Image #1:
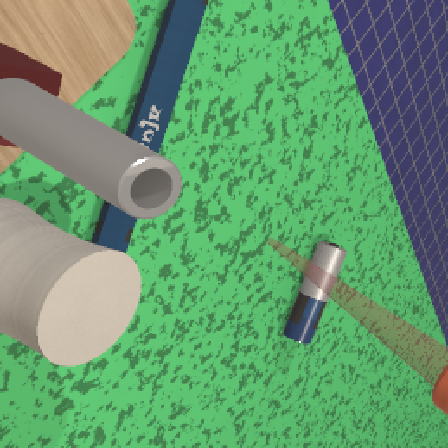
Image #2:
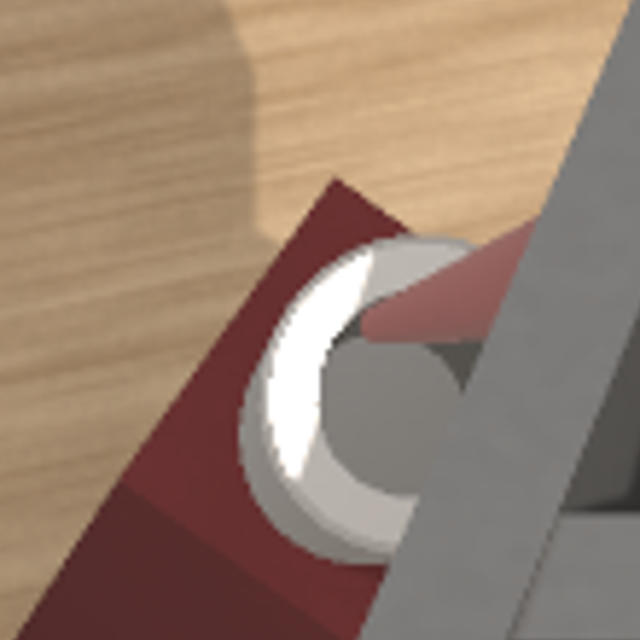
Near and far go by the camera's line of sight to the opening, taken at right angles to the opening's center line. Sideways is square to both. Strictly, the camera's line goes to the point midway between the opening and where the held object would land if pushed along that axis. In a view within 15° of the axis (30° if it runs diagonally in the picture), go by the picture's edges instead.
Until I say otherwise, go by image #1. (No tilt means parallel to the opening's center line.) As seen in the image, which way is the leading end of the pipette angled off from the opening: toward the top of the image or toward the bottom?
top

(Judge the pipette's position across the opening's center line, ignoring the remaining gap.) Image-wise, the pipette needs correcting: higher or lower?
Lower

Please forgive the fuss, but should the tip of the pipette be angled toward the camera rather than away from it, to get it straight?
No

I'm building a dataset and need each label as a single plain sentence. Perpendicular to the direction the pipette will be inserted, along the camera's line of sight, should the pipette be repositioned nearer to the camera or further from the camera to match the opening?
It should be repositioned further from the camera.

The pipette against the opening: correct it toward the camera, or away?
away

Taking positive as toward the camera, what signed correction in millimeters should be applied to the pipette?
-1.9 mm
